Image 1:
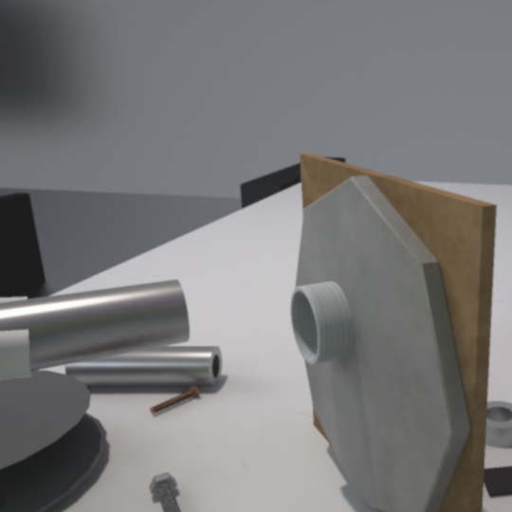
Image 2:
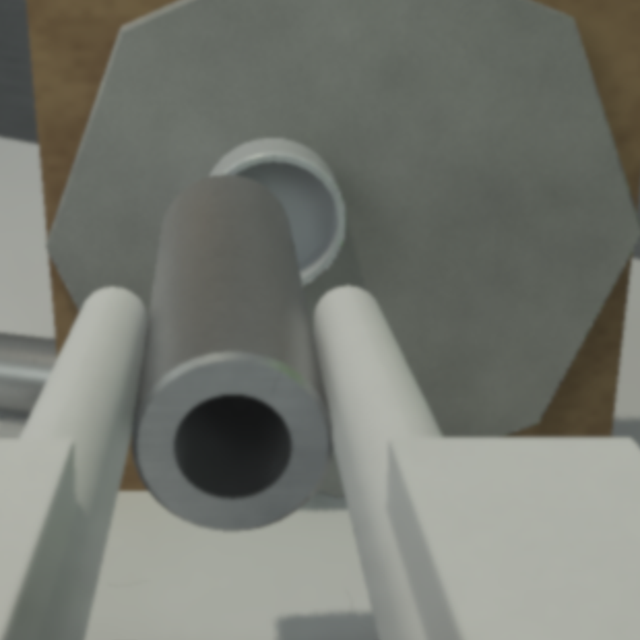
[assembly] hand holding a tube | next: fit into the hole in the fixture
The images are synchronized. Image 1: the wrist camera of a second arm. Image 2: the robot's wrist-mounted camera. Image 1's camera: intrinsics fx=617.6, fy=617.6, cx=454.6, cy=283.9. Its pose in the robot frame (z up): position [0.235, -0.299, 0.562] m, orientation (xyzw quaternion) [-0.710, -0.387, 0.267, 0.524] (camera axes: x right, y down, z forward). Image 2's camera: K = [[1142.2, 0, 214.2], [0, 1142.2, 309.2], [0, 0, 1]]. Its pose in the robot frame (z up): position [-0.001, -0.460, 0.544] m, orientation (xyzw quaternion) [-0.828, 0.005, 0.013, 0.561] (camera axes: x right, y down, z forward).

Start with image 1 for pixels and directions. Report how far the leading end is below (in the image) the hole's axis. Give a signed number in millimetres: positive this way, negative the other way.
-14.3
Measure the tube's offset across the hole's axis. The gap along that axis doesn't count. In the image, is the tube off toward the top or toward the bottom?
Top
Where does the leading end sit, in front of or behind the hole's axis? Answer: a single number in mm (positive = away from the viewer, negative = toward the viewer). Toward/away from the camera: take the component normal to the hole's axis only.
5.6
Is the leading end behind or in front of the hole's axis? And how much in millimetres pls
5.6 mm behind
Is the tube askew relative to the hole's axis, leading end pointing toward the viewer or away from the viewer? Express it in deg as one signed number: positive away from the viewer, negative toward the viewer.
0
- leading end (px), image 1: (181, 310)
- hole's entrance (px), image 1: (304, 325)
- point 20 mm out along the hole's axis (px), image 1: (254, 335)
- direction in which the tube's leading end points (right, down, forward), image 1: [0.83, -0.15, 0.54]
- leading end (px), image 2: (226, 238)
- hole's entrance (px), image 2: (273, 224)
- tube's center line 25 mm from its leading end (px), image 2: (227, 285)
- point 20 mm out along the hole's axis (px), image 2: (277, 253)
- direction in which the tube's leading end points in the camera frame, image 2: [0.00, -0.36, 0.93]
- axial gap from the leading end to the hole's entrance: 43.4 mm
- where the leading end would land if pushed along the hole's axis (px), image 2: (225, 176)
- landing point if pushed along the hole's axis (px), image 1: (293, 292)
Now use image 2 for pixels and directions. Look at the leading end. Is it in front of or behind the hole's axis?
in front
